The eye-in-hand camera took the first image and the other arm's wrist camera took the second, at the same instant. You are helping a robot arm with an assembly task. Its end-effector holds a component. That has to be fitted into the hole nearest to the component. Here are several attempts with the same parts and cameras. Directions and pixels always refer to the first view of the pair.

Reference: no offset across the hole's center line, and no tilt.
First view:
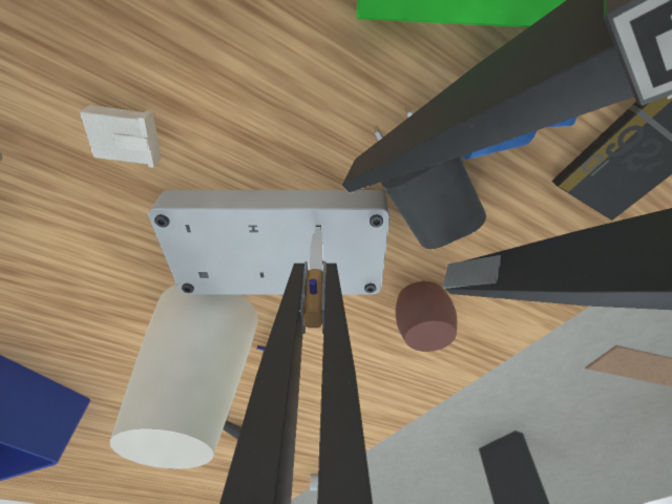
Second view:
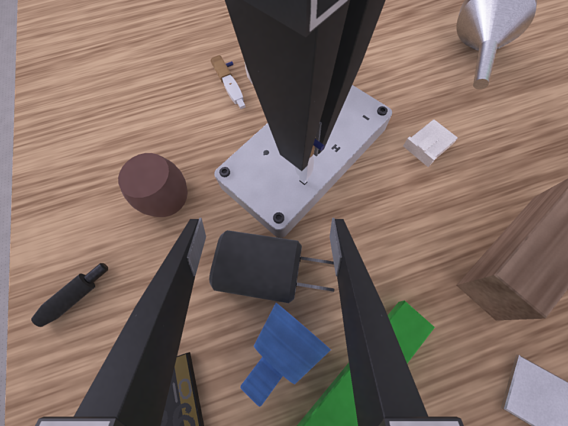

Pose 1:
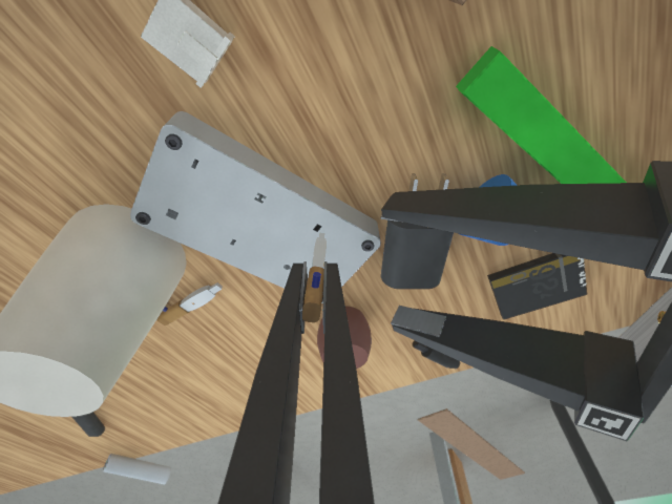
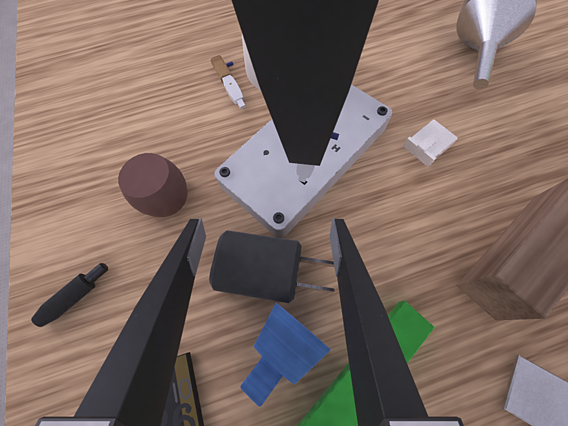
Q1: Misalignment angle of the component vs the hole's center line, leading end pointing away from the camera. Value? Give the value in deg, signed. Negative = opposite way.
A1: 7
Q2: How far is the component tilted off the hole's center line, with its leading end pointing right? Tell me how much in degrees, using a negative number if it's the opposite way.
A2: 3
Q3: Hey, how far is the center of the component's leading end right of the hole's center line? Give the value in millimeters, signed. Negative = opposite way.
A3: 2.0
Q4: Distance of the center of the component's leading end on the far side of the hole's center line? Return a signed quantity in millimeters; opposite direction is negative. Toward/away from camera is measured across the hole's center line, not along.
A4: 0.4
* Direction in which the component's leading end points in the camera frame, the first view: [0.03, -0.54, 0.84]

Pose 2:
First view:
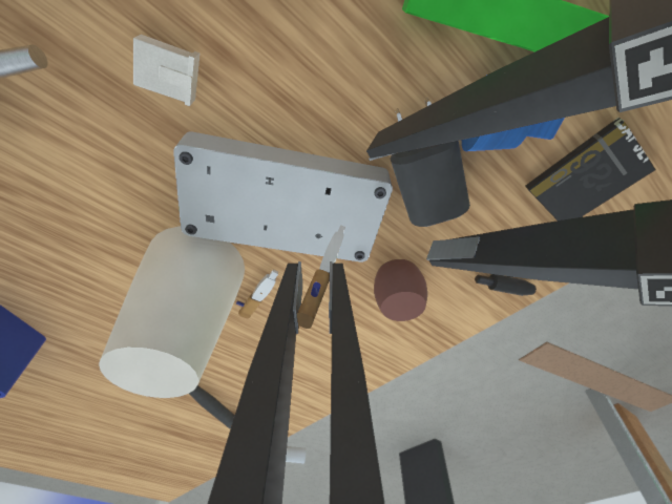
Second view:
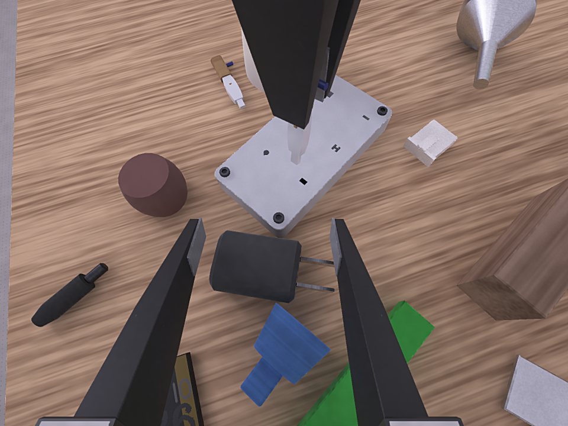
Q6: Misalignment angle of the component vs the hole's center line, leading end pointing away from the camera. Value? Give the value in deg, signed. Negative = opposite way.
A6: -4
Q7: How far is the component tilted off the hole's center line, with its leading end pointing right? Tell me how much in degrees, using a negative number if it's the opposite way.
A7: 16
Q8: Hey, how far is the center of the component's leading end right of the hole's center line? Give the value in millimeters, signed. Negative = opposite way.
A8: 6.3
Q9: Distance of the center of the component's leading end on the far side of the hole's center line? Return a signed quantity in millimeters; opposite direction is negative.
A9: 1.0
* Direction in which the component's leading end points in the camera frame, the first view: [0.27, -0.67, 0.69]

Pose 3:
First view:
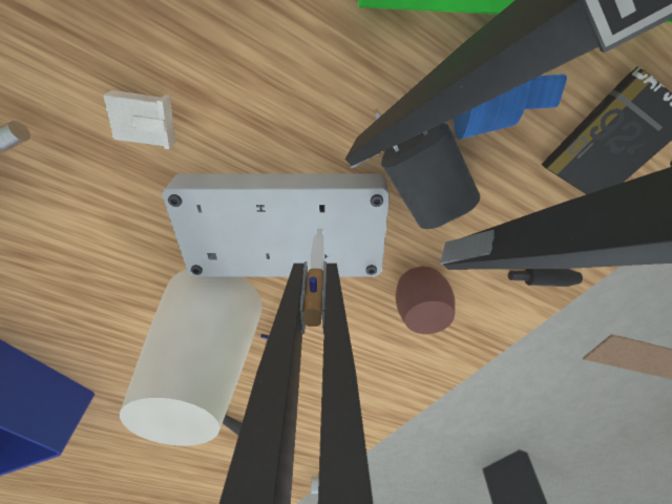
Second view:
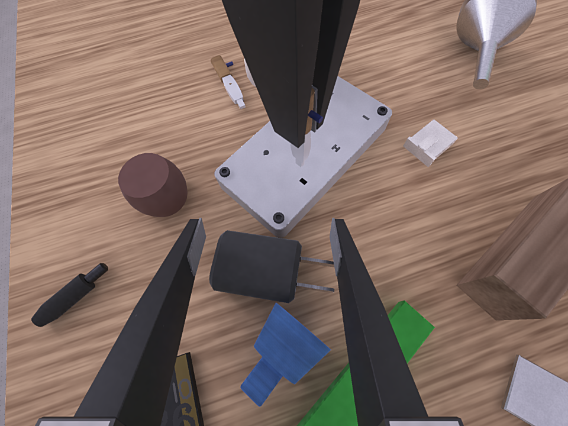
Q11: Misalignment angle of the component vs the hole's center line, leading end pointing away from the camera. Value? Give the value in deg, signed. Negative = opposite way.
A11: 0
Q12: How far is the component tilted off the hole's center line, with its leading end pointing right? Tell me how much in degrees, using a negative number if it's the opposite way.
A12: 1
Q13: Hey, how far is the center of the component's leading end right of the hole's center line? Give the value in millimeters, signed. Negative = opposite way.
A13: -0.3
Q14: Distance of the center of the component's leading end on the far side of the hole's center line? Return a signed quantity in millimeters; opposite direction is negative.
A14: 3.0
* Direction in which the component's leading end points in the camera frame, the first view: [0.02, -0.62, 0.78]
